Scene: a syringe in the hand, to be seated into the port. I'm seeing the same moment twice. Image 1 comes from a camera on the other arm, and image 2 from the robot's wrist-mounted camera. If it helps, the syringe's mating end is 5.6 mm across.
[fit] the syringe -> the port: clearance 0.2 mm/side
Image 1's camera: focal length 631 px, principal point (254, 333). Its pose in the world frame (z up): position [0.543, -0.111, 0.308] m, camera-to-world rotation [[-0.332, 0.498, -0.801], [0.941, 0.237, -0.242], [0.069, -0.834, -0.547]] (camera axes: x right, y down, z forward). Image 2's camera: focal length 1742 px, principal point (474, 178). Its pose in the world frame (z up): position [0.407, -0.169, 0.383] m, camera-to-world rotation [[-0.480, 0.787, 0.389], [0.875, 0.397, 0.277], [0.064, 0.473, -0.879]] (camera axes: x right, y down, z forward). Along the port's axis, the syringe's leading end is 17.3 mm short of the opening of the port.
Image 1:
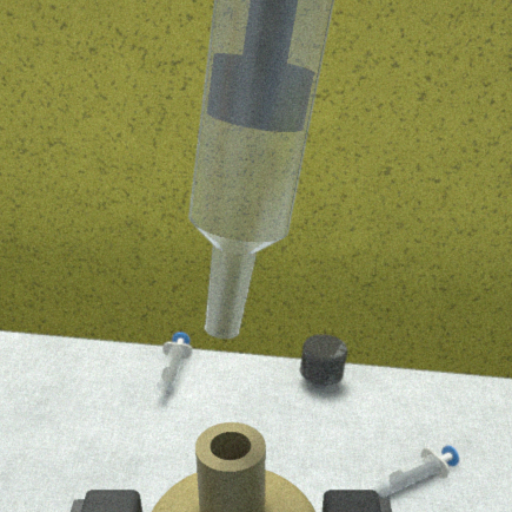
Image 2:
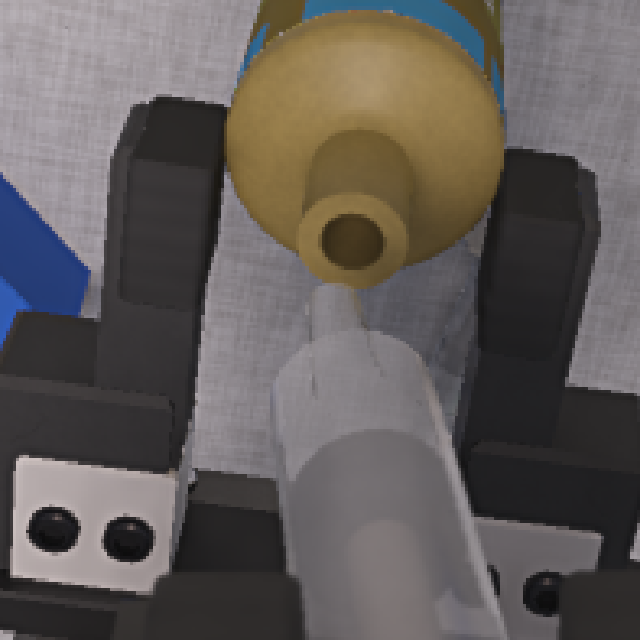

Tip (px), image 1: (221, 330)
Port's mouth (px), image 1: (230, 445)
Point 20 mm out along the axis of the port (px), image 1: (227, 329)
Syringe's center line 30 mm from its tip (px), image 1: (258, 96)
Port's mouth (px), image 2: (352, 242)
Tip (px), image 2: (332, 306)
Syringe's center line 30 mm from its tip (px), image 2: (376, 520)
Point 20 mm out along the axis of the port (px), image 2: (335, 364)
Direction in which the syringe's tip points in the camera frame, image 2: [-0.17, -0.41, 0.90]
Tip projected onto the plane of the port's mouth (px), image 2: (347, 204)
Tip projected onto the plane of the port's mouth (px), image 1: (225, 427)

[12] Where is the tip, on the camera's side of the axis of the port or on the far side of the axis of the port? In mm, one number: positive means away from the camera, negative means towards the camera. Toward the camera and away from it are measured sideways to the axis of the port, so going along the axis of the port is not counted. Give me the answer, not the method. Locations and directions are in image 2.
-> -3.8

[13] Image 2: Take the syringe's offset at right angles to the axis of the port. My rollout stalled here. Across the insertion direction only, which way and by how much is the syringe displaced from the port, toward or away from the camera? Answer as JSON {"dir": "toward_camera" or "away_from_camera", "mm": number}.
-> {"dir": "toward_camera", "mm": 3.8}

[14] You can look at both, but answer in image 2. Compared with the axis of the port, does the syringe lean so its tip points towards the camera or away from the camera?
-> Away

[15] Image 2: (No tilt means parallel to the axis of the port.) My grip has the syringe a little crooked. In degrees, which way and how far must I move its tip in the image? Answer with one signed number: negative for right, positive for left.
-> -9°

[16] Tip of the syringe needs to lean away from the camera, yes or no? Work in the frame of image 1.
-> Yes

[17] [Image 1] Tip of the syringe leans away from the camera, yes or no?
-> No

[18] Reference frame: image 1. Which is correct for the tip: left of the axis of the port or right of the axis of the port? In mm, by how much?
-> Left, 0.7 mm

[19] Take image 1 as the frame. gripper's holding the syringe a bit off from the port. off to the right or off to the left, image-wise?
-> to the left
